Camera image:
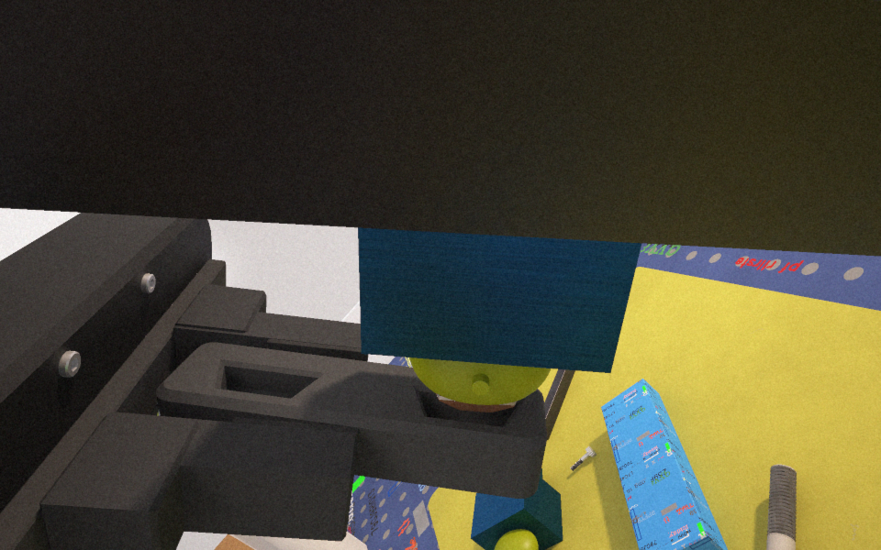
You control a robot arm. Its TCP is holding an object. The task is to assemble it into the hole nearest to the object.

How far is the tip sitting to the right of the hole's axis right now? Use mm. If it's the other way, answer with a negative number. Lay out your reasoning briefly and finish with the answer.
Tip at (475, 406), hole at (466, 406)
Gap along the axis ≈ 0.3 mm
Pushed straight in, it lands at (475, 406)
Its miss has a component of 8.5 px to the right
Scale that way ≈ 4.35 px/mm
Offset = 8.5 / 4.35 = 2.0 mm
Answer: 2.0
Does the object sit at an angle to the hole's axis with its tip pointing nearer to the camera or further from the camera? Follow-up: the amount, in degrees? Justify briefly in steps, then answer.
Tip at (475, 406)
30 mm back along its center line: (486, 292)
If it were straight, that would be at (488, 289)
The difference has a component of 2.4 px nearer to the camera
At about 2.14 px/mm, that's 2.4 / 2.14 = 1.1 mm
Its tail end leans asin(1.1 / 30) = 2° that way, so its tip points further from the camera
Answer: 2° further
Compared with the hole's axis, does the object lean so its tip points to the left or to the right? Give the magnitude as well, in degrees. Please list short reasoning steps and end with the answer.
Tip at (475, 406)
30 mm back along its center line: (486, 292)
If it were straight, that would be at (488, 289)
The difference has a component of 2.2 px to the left
At about 4.89 px/mm, that's 2.2 / 4.89 = 0.4 mm
Its tail end leans asin(0.4 / 30) = 1° that way, so its tip points to the right
Answer: 1° right
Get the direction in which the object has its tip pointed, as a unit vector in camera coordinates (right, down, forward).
[-0.05, 0.89, 0.45]
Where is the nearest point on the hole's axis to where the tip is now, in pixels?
(466, 405)
